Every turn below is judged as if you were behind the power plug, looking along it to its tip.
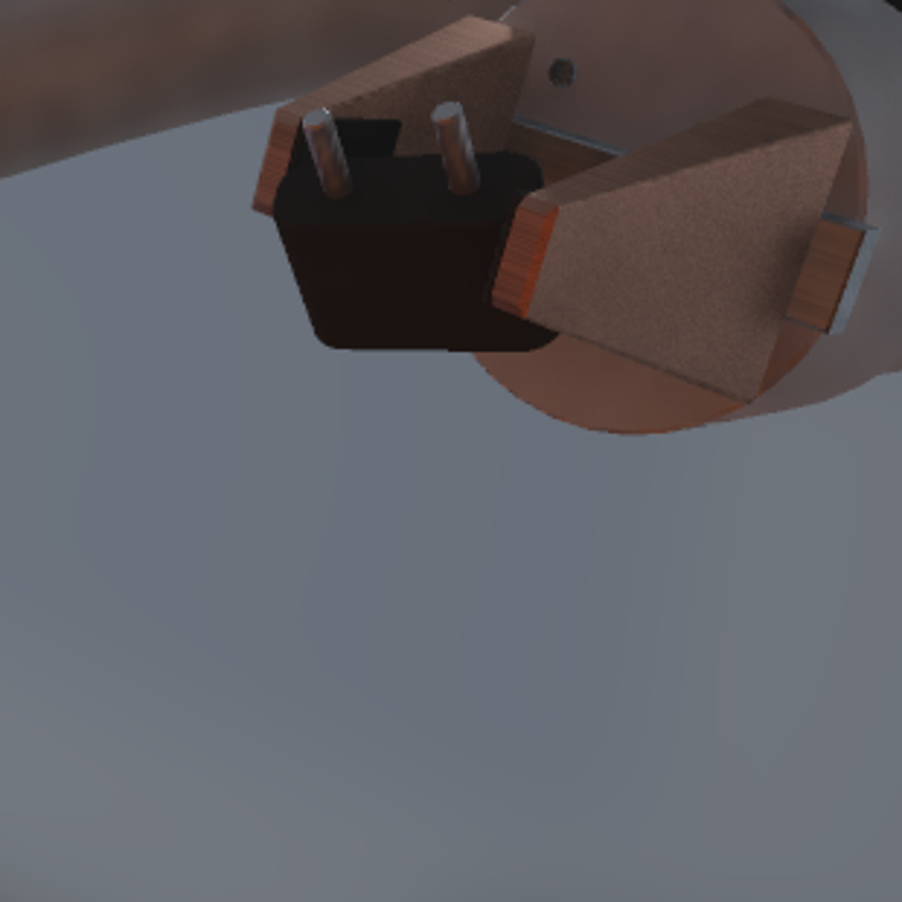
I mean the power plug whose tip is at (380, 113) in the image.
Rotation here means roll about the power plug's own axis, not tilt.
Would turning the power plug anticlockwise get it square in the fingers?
Yes

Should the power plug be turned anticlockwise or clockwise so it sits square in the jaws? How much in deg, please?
27° anticlockwise
